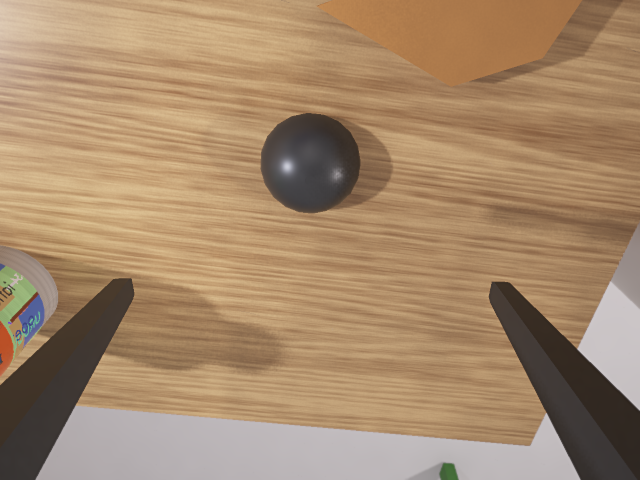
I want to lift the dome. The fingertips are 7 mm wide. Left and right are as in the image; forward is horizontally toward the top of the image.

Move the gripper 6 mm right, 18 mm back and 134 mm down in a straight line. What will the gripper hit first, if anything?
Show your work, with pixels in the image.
Path of the gripper's tip: (312, 287) to (324, 187)
Height above the table: 102 mm to -31 mm
After 103 mm, a finger hits the table at (434, 207).
Answer: The table
